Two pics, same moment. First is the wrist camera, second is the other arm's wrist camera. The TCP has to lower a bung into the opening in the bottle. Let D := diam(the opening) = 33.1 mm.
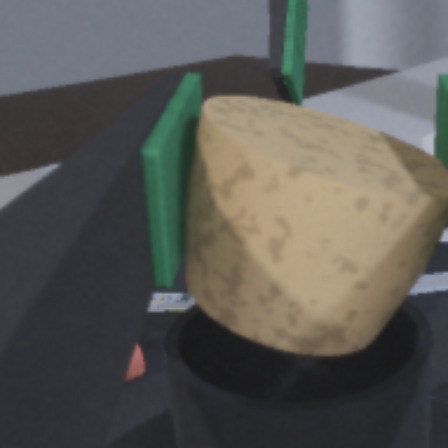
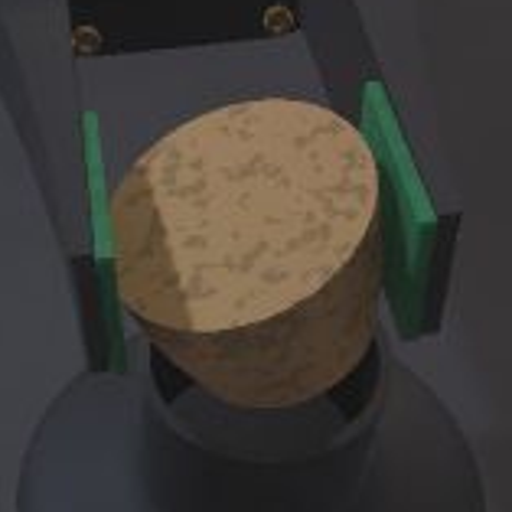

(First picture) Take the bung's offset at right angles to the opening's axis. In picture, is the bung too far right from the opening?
No
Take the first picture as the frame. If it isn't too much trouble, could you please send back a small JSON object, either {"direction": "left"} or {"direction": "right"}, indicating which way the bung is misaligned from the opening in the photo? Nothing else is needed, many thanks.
{"direction": "left"}
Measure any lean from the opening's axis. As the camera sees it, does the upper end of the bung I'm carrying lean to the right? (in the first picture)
Yes
